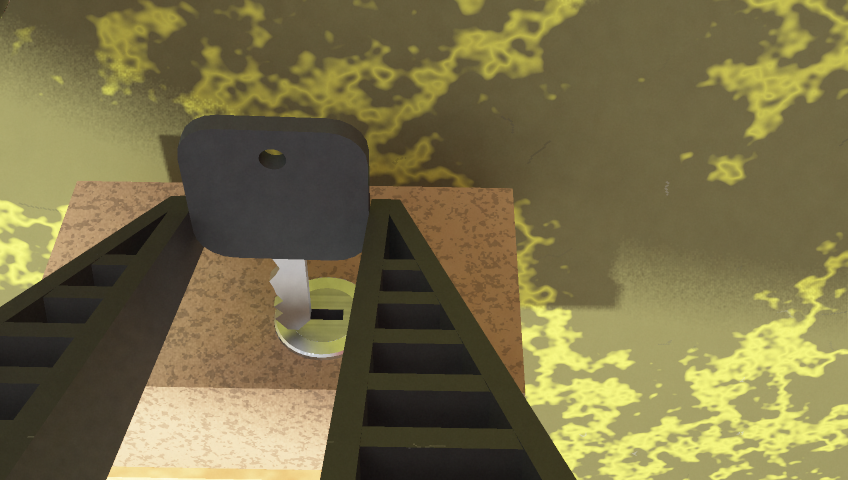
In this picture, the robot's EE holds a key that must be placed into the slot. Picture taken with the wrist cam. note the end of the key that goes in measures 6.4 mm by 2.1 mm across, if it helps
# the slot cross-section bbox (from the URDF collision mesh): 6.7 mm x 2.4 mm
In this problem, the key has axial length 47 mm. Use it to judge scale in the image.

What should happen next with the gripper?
Shift the key 6 mm right and 3 mm away from the camera. Then slide it straight in.

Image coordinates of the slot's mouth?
(324, 314)

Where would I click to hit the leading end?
(293, 324)

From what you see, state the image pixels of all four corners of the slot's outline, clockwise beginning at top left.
(306, 309), (343, 309), (342, 320), (305, 319)

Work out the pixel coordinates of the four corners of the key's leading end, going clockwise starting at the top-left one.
(289, 320), (299, 320), (298, 329), (287, 329)

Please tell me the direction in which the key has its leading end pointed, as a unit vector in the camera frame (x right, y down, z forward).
[-0.03, 0.67, 0.74]

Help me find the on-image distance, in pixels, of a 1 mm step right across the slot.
5.5

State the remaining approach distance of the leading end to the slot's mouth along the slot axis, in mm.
2 mm

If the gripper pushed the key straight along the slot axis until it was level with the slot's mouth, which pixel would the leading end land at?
(294, 331)
